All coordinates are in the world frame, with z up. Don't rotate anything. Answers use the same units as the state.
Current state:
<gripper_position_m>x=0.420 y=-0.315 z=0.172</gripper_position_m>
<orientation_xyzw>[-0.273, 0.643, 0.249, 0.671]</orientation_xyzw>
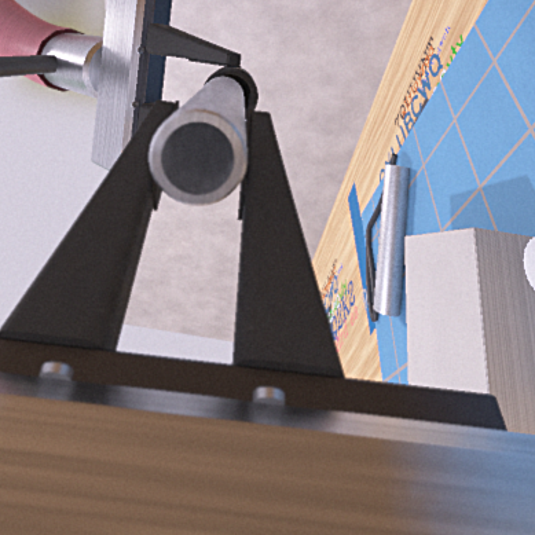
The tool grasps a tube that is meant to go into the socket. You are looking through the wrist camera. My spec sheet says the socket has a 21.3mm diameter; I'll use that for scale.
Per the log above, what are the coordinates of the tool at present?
x=0.420 y=-0.315 z=0.172
